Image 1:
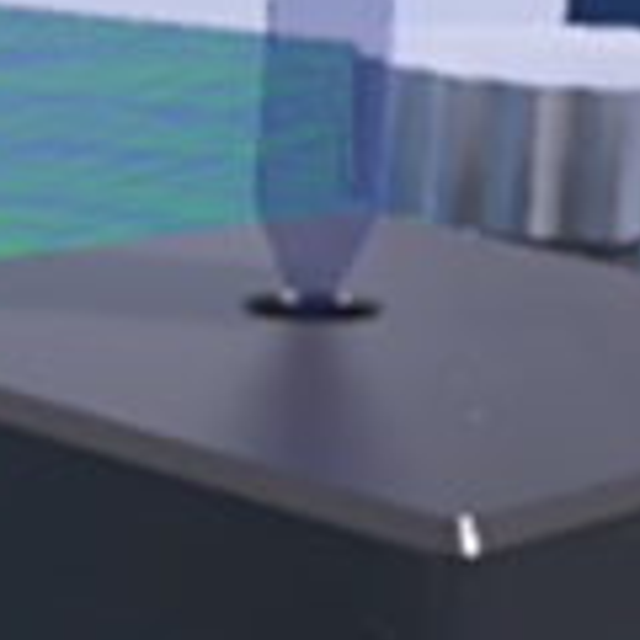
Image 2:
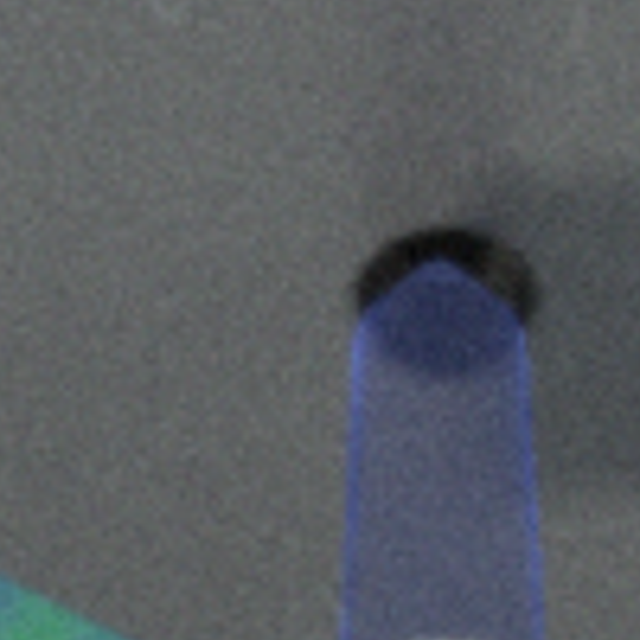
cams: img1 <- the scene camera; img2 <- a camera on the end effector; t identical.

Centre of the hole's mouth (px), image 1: (313, 306)
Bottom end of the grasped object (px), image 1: (311, 311)
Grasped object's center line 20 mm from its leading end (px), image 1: (328, 54)
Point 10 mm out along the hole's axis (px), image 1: (321, 179)
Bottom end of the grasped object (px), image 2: (438, 277)
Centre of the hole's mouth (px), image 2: (445, 307)
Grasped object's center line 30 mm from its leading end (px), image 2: (441, 577)
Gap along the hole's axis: 0 mm
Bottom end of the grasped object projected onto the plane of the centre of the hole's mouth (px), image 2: (438, 276)
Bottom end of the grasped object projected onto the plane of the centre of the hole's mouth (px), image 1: (310, 313)
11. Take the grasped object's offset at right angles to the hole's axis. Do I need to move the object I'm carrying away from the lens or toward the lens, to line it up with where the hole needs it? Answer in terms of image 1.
I need to move it away from the lens.
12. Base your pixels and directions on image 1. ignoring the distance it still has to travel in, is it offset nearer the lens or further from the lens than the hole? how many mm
nearer the lens, 2 mm
